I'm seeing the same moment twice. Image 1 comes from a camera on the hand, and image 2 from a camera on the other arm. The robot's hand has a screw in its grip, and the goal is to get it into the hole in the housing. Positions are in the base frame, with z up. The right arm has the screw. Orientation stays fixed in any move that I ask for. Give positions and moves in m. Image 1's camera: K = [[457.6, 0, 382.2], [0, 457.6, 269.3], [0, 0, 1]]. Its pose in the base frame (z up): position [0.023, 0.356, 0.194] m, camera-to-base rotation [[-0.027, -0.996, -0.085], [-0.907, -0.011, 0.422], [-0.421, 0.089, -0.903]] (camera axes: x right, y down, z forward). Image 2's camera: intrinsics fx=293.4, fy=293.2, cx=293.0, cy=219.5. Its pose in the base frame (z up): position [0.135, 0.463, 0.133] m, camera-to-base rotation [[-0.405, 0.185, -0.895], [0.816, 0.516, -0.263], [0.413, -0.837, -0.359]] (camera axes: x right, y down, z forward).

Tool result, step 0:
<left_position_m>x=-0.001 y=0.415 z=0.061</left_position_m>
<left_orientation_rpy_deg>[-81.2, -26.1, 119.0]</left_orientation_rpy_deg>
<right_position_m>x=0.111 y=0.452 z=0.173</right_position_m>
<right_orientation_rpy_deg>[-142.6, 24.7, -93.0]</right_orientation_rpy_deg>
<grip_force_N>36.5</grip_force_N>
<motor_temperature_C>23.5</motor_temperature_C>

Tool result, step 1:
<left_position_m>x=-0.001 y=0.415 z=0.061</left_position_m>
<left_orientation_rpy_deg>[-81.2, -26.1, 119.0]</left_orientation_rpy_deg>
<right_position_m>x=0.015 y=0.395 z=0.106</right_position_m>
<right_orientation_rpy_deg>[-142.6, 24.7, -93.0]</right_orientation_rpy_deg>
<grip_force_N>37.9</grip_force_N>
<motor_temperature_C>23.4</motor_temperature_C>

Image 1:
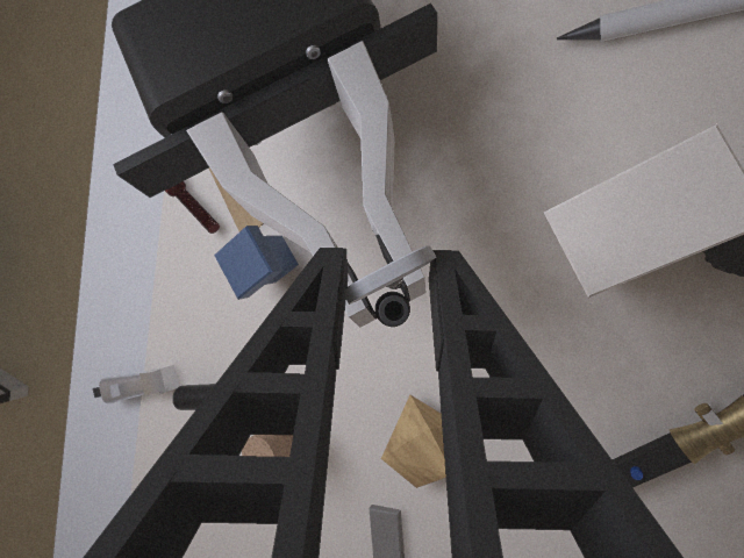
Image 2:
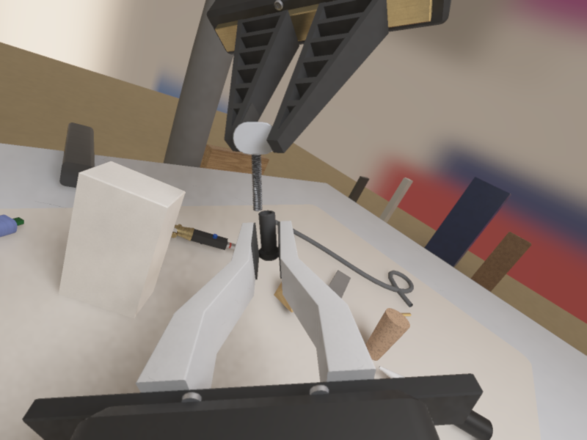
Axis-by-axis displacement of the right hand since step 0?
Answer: x=-0.096 y=-0.057 z=-0.067
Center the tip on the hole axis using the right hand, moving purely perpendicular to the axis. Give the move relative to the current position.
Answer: x=-0.008 y=0.000 z=0.001
